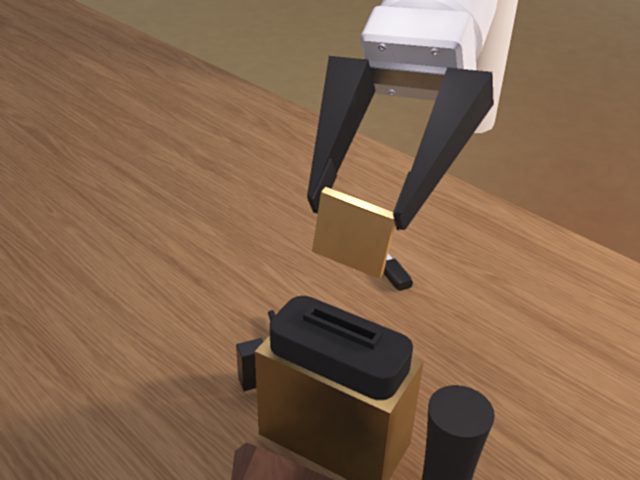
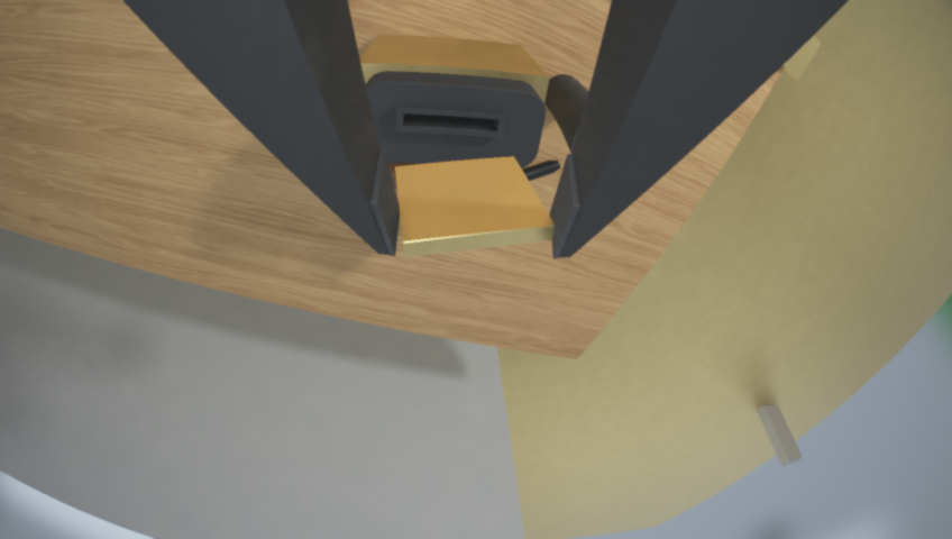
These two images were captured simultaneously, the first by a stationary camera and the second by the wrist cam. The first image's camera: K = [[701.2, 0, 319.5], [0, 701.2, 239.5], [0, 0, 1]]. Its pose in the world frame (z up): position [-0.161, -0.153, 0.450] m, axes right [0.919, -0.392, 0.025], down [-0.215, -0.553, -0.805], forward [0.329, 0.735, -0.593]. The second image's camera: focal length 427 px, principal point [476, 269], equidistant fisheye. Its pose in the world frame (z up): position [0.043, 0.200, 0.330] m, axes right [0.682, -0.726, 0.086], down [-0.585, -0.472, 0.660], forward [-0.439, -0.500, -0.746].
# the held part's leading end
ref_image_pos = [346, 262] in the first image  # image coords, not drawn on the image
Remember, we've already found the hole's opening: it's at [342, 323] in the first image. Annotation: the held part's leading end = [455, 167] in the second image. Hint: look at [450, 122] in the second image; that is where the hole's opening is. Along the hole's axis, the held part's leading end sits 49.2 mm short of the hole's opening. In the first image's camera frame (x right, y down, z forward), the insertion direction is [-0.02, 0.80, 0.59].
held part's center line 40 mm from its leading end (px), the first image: [357, 210]
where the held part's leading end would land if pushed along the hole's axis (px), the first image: [343, 322]
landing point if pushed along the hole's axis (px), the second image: [450, 120]
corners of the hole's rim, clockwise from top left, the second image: [403, 114], [498, 120], [497, 131], [402, 126]
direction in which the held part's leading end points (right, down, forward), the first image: [-0.13, 0.76, 0.64]
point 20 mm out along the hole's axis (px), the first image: [343, 300]
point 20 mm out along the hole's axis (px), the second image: [452, 139]
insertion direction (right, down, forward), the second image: [-0.09, -0.66, 0.75]
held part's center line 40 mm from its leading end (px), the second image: [477, 229]

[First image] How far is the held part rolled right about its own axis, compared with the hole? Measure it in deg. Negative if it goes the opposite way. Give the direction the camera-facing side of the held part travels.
6

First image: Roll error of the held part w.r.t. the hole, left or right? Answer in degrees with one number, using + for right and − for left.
6

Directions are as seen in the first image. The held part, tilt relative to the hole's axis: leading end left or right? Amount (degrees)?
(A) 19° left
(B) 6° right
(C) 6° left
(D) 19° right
C

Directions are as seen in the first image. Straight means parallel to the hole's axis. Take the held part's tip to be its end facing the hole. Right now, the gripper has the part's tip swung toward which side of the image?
Left

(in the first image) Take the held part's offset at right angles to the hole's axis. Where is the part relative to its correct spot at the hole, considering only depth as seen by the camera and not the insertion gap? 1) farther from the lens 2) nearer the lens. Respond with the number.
1

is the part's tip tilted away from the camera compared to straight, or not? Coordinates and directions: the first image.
yes

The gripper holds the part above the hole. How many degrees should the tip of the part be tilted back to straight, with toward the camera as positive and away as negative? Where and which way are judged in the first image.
+3°
